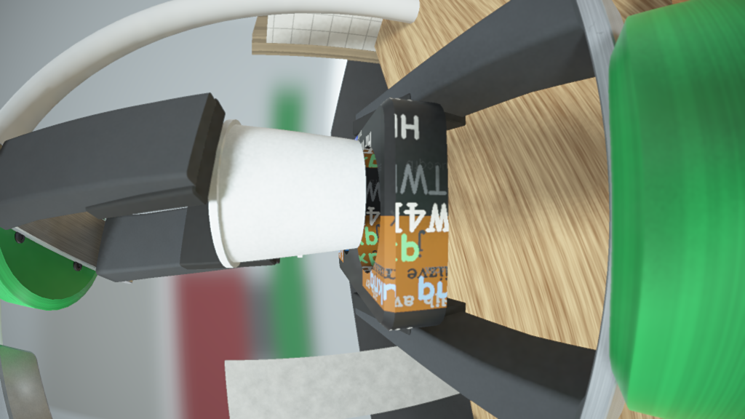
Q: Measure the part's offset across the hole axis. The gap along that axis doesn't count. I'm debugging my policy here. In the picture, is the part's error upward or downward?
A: Upward
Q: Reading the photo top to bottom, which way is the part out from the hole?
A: Toward the top
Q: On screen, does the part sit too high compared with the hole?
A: Yes
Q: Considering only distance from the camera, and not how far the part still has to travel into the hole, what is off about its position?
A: It is too close to the camera
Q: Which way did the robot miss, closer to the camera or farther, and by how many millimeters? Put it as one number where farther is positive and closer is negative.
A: -6.7 mm
